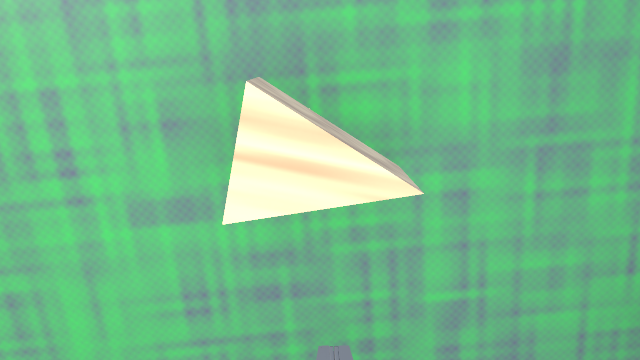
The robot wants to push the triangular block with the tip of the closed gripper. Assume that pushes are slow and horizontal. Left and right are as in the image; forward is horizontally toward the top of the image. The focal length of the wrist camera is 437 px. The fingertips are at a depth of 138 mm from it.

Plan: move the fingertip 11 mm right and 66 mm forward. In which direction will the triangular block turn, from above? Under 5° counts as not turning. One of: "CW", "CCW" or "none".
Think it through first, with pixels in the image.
The push goes from (332, 356) to (374, 149).
In the image, it goes mostly up.
The center of mass is at (299, 156).
The push's line passes right of the center of mass.
Pushing up, right of the center of mass, turns it counterclockwise.
Answer: CCW
